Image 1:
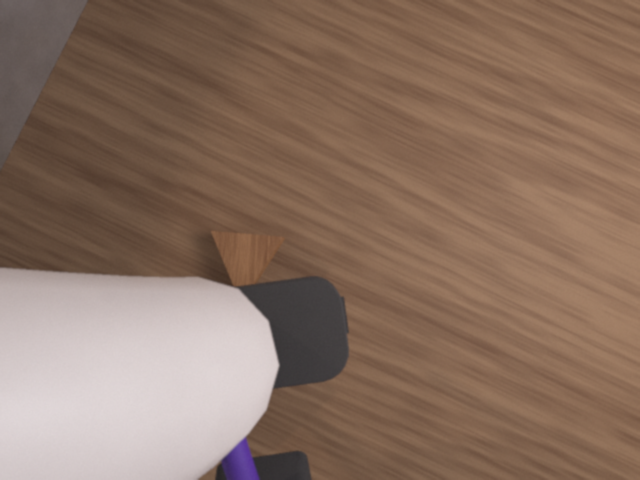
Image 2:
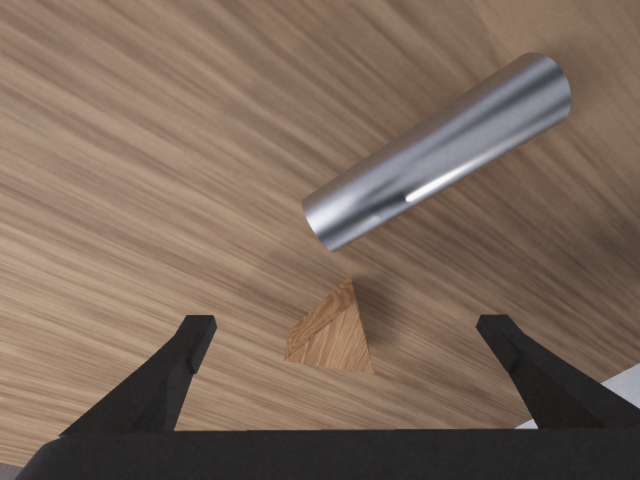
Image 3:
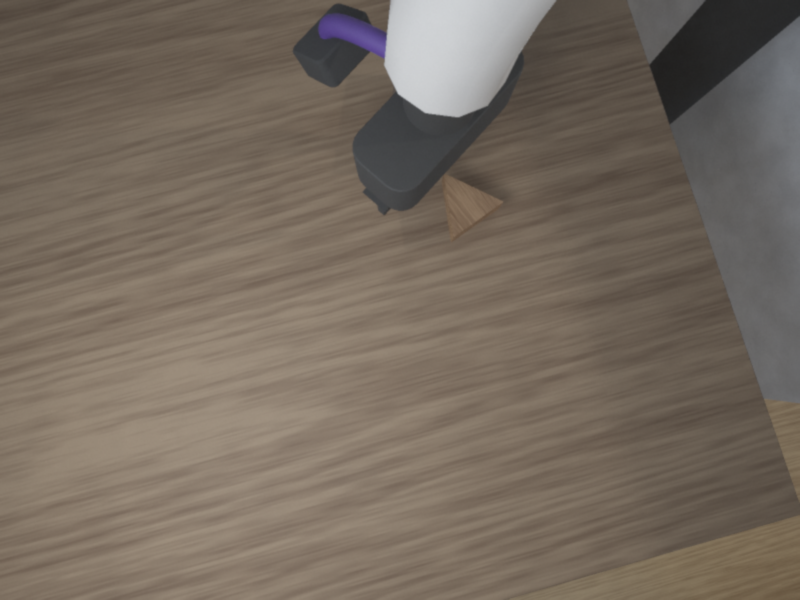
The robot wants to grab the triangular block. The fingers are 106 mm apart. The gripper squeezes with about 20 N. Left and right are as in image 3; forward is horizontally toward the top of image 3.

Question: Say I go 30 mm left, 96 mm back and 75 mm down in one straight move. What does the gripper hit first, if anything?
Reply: The triangular block
